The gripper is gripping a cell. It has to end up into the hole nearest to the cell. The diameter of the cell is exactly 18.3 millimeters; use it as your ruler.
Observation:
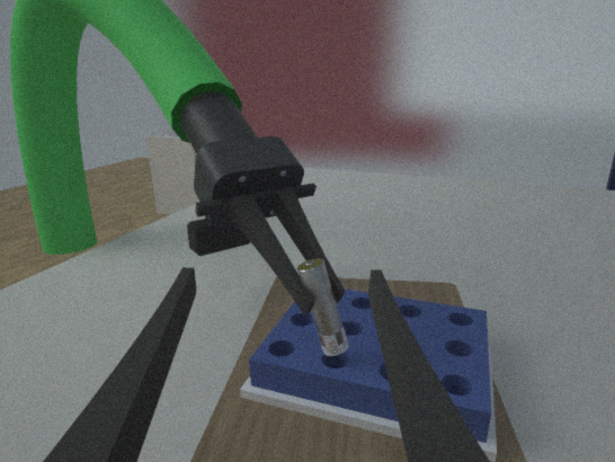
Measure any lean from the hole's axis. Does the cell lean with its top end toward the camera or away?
away
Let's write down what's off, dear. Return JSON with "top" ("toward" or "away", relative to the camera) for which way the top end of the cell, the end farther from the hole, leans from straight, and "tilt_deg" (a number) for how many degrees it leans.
{"top": "away", "tilt_deg": 4}
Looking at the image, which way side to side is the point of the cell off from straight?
Right
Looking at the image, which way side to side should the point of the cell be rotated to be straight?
Left
